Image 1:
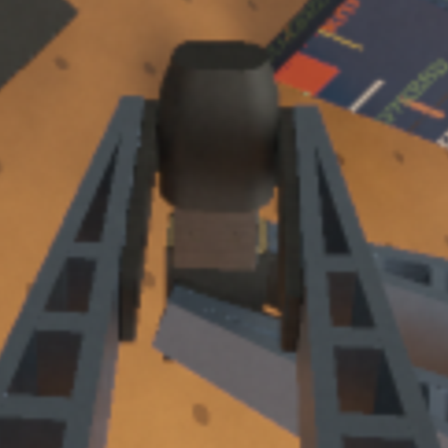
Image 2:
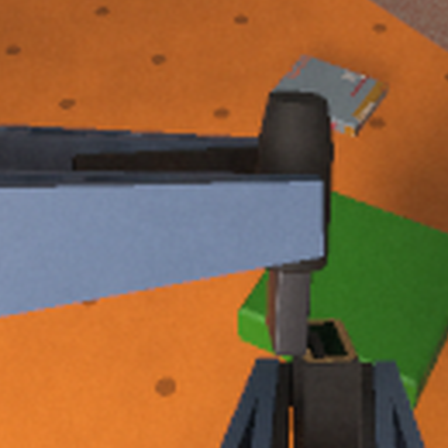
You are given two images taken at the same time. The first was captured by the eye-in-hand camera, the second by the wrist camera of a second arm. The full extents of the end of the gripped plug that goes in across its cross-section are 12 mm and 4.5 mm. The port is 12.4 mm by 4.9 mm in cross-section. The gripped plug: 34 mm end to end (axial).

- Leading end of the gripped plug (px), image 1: [214, 258]
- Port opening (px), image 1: [217, 232]
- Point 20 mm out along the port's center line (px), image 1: [223, 127]
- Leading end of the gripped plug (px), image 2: [285, 339]
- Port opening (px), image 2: [323, 339]
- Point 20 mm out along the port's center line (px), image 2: [321, 202]
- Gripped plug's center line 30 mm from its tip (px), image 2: [296, 128]
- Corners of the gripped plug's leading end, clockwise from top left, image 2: [265, 323], [296, 323], [307, 355], [274, 356]
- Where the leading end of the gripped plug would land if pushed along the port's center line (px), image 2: [285, 341]
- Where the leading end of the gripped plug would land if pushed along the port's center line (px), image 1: [214, 260]
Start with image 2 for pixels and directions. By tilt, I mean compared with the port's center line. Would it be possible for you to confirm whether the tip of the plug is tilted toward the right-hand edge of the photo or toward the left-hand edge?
It is tilted toward the left-hand edge.
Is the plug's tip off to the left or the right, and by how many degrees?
The left, 4°
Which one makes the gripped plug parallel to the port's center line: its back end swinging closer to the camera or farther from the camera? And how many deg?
Closer, 1°
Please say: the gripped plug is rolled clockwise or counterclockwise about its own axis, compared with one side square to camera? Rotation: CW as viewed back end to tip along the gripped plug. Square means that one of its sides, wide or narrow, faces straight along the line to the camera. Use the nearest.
Counterclockwise
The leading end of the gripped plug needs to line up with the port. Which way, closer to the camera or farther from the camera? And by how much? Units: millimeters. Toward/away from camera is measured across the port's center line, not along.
Farther, 0.3 mm
